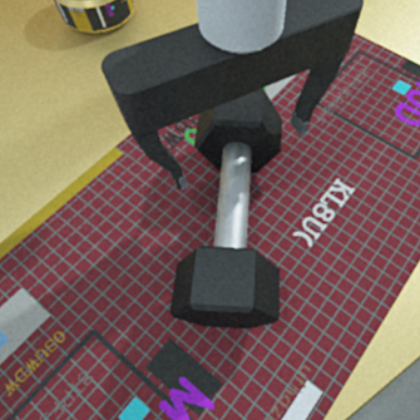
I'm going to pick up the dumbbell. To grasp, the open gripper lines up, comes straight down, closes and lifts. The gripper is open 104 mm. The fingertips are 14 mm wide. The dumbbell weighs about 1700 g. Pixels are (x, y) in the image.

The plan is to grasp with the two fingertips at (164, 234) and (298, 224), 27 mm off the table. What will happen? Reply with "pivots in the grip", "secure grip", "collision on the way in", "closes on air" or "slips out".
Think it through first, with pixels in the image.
Way in: clear.
The fingers overlap it by 18 mm from their tips.
Width at the pads: 26 mm
Once gripped, the pads press on it about 5° from head-on.
Weight: about 1700 g
Center of mass: (233, 202), 20 mm horizontally from the middle of where it's gripped
That's more twist than the pads can resist.
Answer: pivots in the grip
